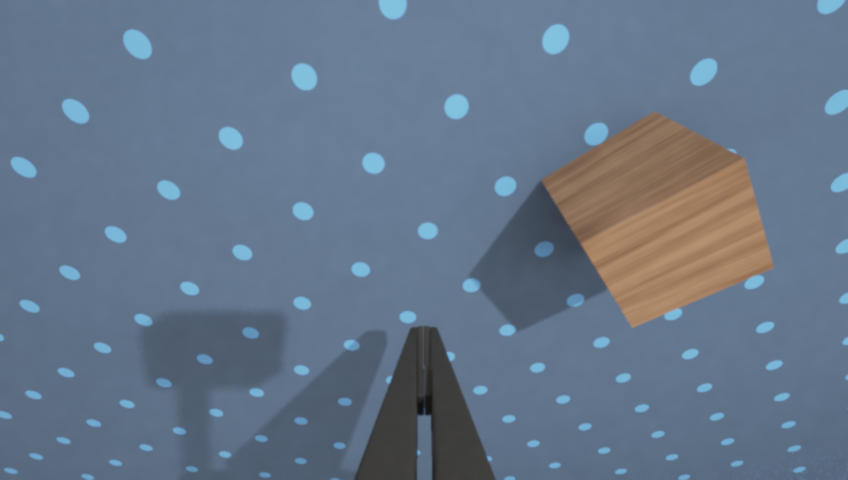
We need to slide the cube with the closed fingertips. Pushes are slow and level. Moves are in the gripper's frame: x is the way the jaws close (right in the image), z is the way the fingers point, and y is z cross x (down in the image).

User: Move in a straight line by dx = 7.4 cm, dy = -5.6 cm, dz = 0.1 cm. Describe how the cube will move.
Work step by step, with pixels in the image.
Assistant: The push goes from (423, 335) to (657, 212).
In the image, it goes mostly right.
The center of mass is at (643, 218). Projected to the push's height, it's at (667, 243).
The push's line passes above the center of mass.
Pushing right, above the center of mass, turns it clockwise.
Answer: It slides, and turns clockwise by about 40° (seen from above).

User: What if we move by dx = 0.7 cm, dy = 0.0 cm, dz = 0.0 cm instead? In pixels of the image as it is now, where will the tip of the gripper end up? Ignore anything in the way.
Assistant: (441, 335)

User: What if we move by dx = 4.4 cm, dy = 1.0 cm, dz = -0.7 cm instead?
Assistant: (532, 364)
